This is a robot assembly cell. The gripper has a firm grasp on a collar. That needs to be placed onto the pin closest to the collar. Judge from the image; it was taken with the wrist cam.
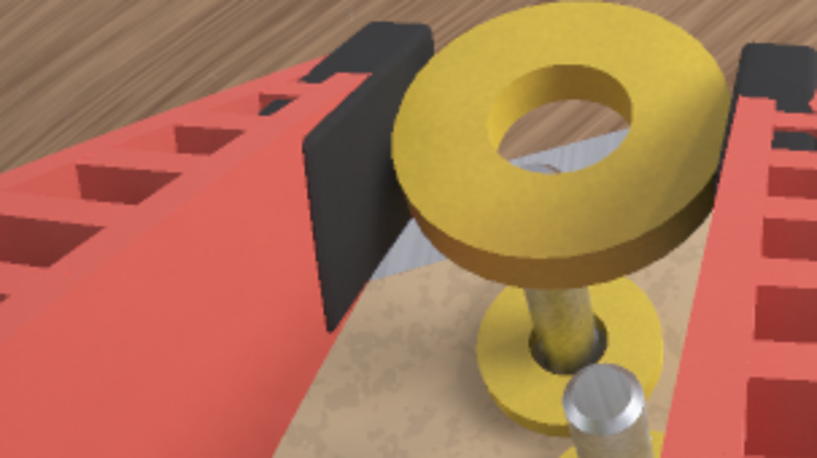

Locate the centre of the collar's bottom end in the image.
(566, 152)
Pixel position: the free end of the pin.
(601, 393)
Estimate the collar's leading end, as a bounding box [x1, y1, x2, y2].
[404, 37, 732, 291]
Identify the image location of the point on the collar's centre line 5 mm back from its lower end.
(559, 117)
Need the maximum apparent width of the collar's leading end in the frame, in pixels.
330
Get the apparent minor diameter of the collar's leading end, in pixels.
250
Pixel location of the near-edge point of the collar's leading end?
(592, 287)
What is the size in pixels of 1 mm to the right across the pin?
8.0
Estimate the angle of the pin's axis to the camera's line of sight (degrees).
29
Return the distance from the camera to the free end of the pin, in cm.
14.2 cm
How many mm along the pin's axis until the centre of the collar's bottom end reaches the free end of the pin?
40.9 mm
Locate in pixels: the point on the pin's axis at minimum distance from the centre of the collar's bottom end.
(560, 189)
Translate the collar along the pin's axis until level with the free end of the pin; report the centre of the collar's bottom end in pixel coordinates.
(604, 361)
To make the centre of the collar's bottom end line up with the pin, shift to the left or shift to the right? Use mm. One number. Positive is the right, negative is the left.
-1.2
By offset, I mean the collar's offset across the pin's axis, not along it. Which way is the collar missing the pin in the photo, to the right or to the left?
It's missing it to the right.
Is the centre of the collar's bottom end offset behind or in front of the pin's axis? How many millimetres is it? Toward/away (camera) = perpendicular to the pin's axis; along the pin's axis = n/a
4.5 mm behind
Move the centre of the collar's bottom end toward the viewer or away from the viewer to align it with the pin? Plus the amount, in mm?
4.5 mm toward
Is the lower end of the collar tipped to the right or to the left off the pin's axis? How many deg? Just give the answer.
1° right
